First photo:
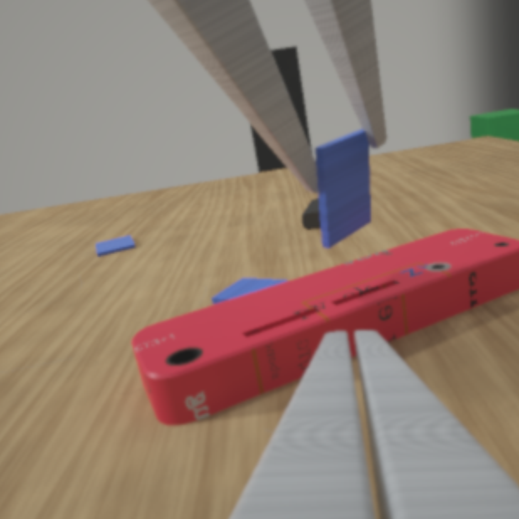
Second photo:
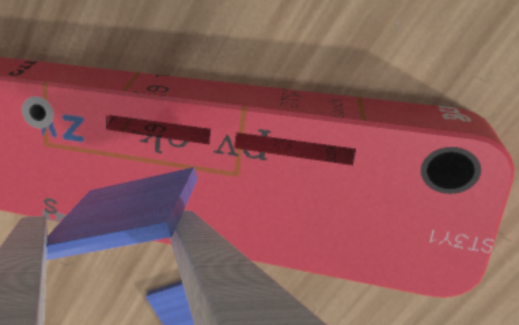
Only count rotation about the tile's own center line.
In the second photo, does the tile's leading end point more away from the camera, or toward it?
Away
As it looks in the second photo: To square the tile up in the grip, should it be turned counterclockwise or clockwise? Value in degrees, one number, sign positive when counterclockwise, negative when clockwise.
-16
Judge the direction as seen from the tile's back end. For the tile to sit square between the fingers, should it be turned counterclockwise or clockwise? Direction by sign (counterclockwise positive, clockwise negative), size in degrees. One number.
-16
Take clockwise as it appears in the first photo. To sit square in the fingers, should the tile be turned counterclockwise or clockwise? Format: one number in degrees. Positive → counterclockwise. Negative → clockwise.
-16
